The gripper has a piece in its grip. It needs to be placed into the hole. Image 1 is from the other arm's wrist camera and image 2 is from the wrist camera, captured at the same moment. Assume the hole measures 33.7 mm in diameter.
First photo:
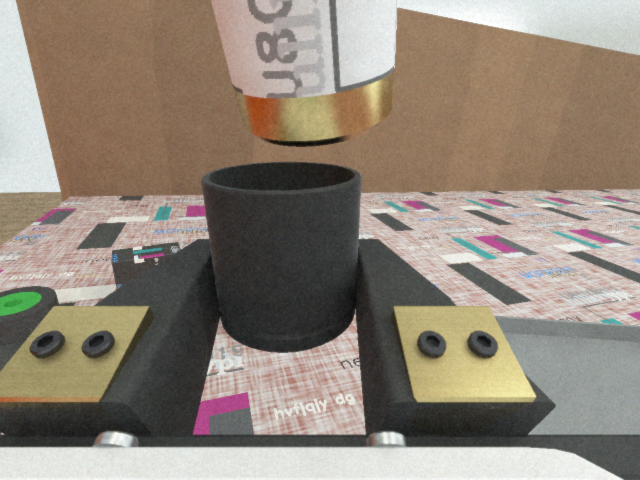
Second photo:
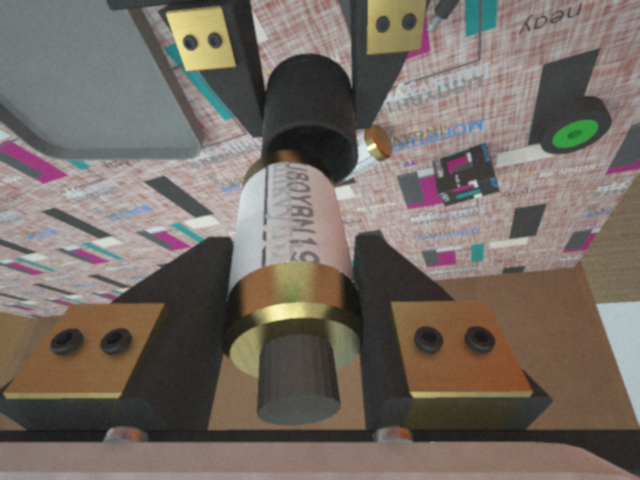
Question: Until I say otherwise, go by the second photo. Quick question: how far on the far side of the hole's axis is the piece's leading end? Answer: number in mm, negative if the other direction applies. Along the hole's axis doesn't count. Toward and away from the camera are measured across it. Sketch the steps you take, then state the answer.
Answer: The second photo: leading end at (288, 188), hole at (310, 160)
The first photo: leading end at (317, 119), hole at (283, 173)
Let g be the gap along the axis, d the offset away from the second photo's camera, and s the offset to the right in the second photo
s ≈ -7.9 mm
In the second photo it looks 9.8 mm out along the axis: 0.74 g + 0.67 d + 0.03 s = 9.8
In the first photo it looks 11.7 mm out along the axis: 0.98 g + 0.18 d + 0.05 s = 11.7
Solving: g = 12.0 mm, d = 1.7 mm
Final answer: 1.7
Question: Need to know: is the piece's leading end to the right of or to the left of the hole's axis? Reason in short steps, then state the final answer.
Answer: Leading end at (288, 188), hole at (310, 160)
Gap along the axis ≈ 11.9 mm
Pushed straight in, it lands at (289, 163)
Its miss has a component of 20.9 px left
Scale that way ≈ 2.64 px/mm
Offset = 20.9 / 2.64 = 7.9 mm
Final answer: Left
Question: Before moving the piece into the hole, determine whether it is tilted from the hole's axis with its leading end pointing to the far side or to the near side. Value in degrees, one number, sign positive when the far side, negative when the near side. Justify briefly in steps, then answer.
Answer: If it were straight, the piece would be seen about 53° from end-on
It's seen about 35° from end-on
Its rear end leans 53 - 35 = 18° to the near side, so its leading end points to the far side
Final answer: 18
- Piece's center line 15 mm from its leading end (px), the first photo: (309, 41)
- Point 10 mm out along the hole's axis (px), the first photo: (281, 128)
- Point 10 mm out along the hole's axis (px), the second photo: (310, 181)
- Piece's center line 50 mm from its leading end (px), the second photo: (294, 302)
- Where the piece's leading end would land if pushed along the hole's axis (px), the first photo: (317, 173)
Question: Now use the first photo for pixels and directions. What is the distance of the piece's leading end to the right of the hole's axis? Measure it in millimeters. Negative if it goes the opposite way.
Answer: 8.1
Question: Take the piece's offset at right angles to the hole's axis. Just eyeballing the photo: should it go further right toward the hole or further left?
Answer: It should go further left.
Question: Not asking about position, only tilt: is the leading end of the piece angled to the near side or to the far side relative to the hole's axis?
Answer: Far side
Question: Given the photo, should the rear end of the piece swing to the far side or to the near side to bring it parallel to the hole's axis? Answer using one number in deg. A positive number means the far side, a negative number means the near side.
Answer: 17
